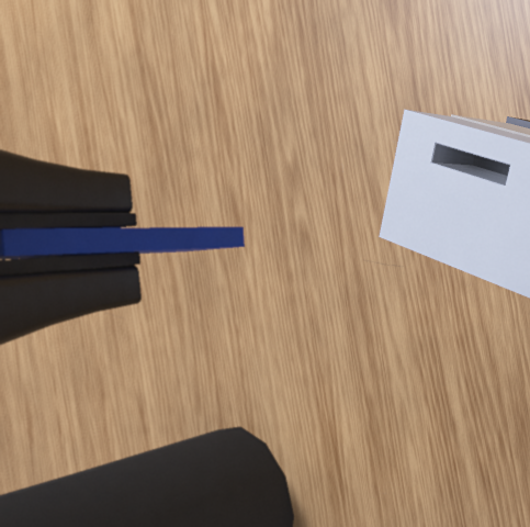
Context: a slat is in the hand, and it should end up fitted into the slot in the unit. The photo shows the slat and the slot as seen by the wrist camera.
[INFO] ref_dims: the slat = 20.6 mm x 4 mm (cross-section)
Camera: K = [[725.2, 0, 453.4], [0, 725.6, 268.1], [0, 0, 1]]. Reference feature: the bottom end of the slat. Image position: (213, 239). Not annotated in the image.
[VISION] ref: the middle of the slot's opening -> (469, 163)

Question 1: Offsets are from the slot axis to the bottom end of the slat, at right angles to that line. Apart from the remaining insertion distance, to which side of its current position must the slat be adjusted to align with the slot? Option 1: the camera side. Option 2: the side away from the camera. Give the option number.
1
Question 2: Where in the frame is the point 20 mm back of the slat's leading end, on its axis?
(118, 242)
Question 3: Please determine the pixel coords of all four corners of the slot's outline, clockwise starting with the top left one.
(435, 143), (509, 165), (504, 185), (431, 162)
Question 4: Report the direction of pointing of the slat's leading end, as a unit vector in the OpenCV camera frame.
[0.60, -0.06, 0.80]
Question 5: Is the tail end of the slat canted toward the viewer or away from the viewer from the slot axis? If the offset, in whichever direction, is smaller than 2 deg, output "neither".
neither
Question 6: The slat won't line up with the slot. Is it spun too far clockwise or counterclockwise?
It's spun 21° too far counterclockwise.
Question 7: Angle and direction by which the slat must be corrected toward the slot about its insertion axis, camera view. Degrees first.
21° clockwise
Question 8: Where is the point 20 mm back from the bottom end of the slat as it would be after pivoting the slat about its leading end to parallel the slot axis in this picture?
(120, 245)
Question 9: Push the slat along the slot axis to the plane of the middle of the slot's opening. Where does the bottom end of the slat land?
(367, 230)
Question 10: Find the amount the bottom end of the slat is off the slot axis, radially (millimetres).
36
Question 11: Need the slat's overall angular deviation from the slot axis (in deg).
2
